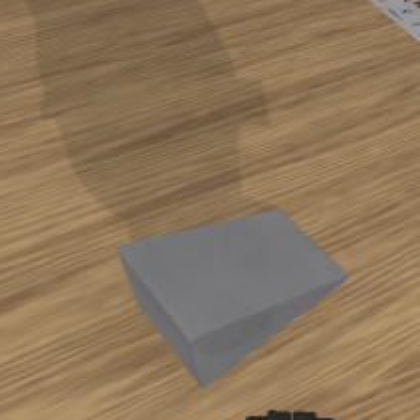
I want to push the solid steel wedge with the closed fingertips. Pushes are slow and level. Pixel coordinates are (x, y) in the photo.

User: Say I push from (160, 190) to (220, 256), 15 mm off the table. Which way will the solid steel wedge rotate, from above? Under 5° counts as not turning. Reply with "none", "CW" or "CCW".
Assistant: CW
